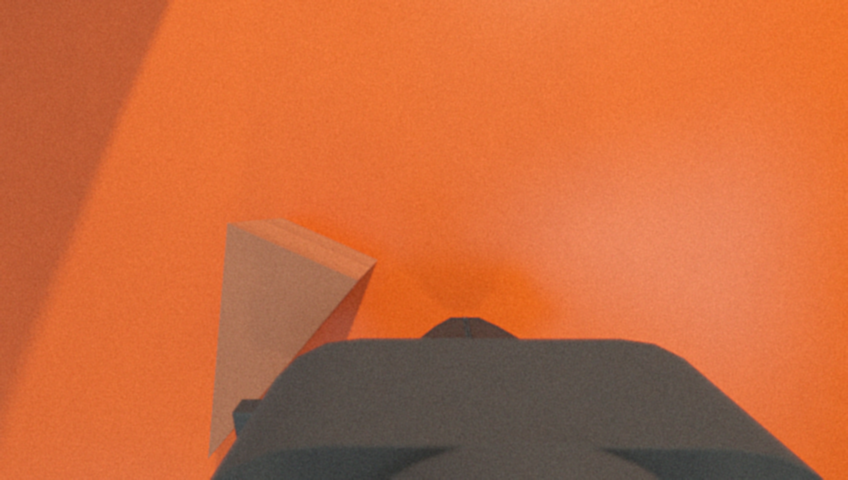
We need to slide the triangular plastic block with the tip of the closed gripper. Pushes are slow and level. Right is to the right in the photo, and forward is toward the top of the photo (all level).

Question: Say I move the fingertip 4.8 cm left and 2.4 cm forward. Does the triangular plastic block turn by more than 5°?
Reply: Yes.

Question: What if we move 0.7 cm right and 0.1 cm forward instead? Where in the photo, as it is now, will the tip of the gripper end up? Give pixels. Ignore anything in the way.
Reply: [481, 318]
